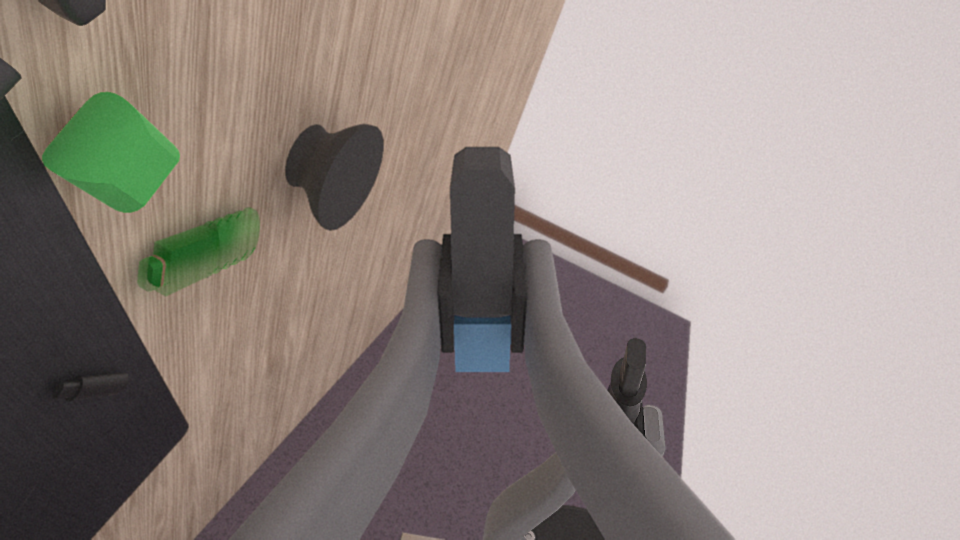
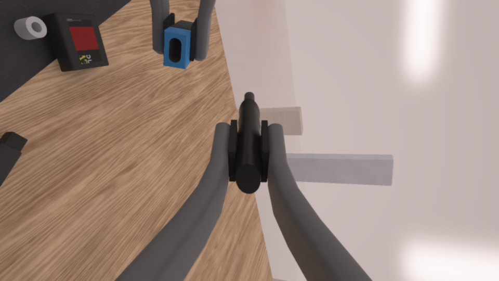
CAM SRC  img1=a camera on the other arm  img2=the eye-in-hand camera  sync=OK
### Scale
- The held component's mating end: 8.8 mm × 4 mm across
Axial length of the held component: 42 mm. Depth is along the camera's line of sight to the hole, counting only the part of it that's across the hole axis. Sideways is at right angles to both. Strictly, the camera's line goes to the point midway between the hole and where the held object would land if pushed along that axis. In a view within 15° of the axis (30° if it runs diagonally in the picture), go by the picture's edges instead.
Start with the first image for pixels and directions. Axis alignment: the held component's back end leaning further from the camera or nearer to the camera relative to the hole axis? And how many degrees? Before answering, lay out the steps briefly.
Tip at (636, 353)
10 mm back along its center line: (628, 382)
If it were straight, that would be at (630, 388)
The difference has a component of 5.7 px further from the camera
At about 3.12 px/mm, that's 5.7 / 3.12 = 1.8 mm
Its back end leans asin(1.8 / 10) = 10° that way, so its tip points nearer to the camera
Final answer: further, 10 degrees

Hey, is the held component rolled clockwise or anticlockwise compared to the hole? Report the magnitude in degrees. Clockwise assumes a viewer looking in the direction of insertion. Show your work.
Across its tip, its midline runs from (627, 351) to (645, 354)
Matched to the hole, that would run from (627, 353) to (645, 353)
So it's rolled about 14° anticlockwise
Final answer: anticlockwise, 14 degrees

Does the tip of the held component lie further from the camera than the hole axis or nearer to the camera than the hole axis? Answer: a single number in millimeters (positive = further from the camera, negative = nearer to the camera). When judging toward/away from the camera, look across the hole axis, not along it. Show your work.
The first image: tip at (636, 353), hole at (482, 347)
The second image: tip at (249, 101), hole at (175, 50)
Let g be the gap along the axis, d the offset away from the first image's camera, and s the offset to the right in the first image
s ≈ 29.4 mm
In the first image it looks 1.1 mm out along the axis: 0.78 g - 0.62 d + 0.12 s = 1.1
In the second image it looks -7.0 mm out along the axis: 0.3 g + 0.62 d - 0.72 s = -7.0
Solving: g = 10.9 mm, d = 17.6 mm
Final answer: +17.6

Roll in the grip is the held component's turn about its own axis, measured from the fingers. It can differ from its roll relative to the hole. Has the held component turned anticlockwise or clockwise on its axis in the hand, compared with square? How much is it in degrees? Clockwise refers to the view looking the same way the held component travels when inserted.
anticlockwise, 4 degrees

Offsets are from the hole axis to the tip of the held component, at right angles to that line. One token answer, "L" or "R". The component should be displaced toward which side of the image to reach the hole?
L

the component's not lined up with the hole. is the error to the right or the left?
to the right
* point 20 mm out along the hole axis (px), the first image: (482, 426)
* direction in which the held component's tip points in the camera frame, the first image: [0.00, -0.75, -0.66]
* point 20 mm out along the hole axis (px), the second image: (162, 63)
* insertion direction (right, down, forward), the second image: [-0.02, -0.49, 0.87]
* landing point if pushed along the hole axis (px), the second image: (249, 91)
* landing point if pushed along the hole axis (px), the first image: (644, 309)

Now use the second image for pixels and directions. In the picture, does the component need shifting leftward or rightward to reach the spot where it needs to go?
It needs shifting leftward.

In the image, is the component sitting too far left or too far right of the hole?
Right
